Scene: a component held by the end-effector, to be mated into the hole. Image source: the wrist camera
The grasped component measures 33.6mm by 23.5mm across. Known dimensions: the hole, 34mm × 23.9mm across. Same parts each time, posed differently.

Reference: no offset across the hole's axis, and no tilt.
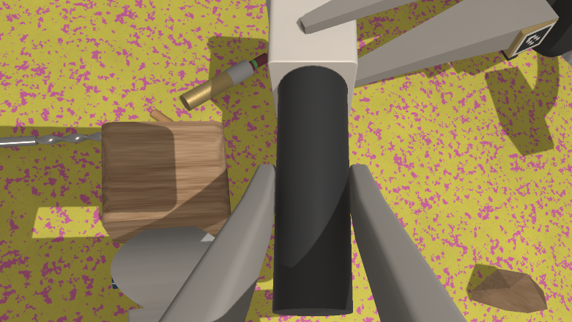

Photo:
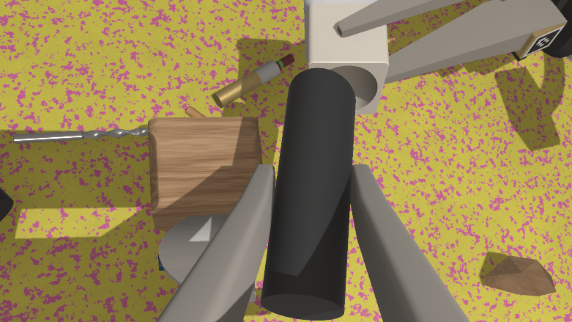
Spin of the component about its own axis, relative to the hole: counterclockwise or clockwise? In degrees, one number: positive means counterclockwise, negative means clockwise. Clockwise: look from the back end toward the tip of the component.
7
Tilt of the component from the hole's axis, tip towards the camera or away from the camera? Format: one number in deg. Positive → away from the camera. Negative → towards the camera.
8
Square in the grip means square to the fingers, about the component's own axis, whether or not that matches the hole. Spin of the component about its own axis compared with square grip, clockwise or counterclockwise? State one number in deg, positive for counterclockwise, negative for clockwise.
6
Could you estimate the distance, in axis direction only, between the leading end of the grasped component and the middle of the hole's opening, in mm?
9.3 mm

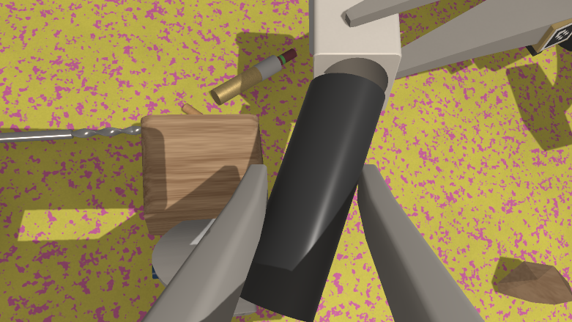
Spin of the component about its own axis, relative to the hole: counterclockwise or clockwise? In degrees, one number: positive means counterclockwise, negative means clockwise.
-27
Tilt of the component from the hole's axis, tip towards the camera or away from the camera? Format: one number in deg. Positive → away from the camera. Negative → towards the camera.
-6
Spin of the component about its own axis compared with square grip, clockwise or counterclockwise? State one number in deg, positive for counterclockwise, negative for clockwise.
-25
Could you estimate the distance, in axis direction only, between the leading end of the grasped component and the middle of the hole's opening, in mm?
6.3 mm

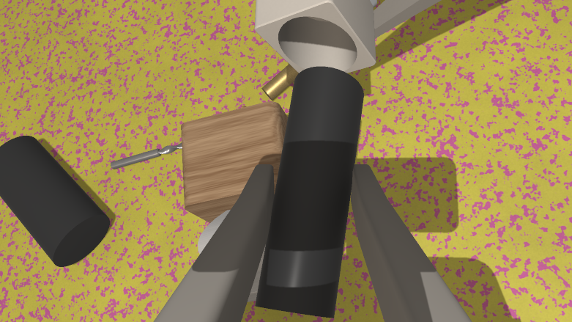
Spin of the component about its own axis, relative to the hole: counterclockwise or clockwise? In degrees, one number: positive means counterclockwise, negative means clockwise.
-22
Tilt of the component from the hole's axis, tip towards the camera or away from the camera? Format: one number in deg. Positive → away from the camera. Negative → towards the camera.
-4
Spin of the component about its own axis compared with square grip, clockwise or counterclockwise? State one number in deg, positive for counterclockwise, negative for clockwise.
7
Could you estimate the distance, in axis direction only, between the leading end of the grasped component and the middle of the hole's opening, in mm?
14.1 mm

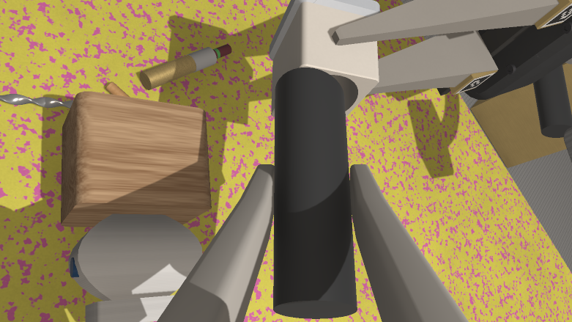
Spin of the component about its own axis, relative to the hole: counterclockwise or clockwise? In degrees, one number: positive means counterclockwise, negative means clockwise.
31
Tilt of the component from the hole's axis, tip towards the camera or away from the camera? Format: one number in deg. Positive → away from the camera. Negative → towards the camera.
5
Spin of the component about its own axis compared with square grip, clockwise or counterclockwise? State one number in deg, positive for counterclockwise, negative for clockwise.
11
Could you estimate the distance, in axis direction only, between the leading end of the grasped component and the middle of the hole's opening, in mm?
1.5 mm
